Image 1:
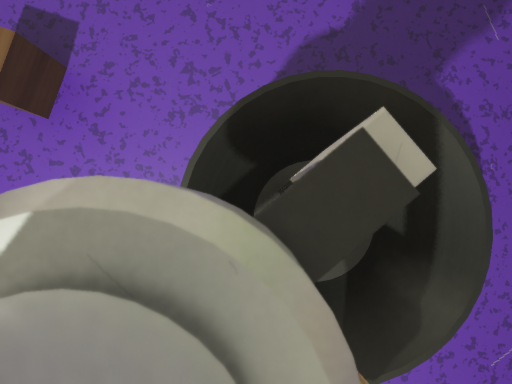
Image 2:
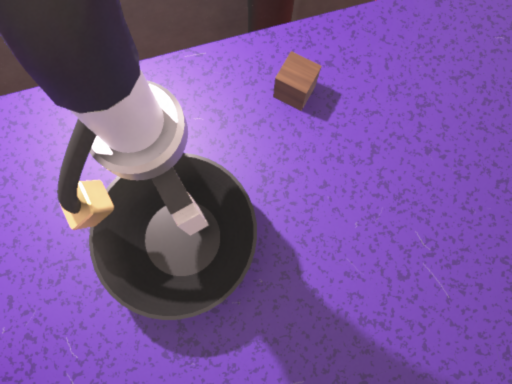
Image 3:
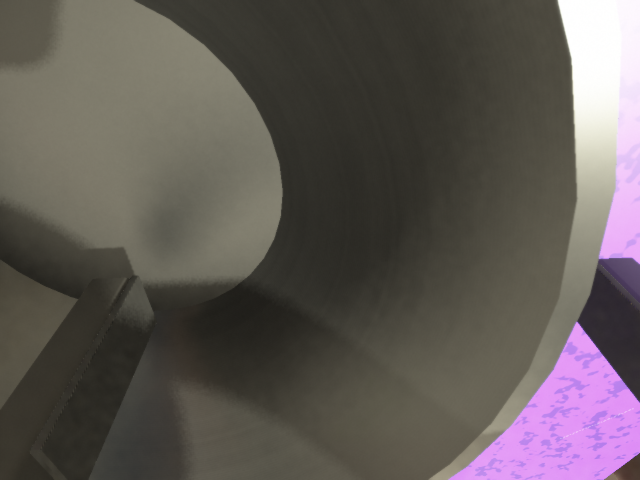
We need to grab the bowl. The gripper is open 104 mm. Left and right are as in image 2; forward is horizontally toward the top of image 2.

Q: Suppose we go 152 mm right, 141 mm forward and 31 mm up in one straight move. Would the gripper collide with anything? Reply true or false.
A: true
